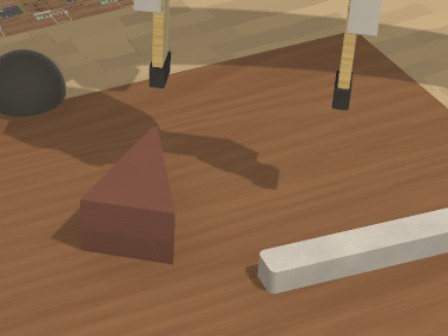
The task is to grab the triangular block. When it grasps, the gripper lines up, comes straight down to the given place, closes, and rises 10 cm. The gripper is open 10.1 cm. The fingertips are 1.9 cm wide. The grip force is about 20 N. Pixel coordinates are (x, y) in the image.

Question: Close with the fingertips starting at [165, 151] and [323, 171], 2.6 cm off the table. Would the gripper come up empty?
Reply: Yes
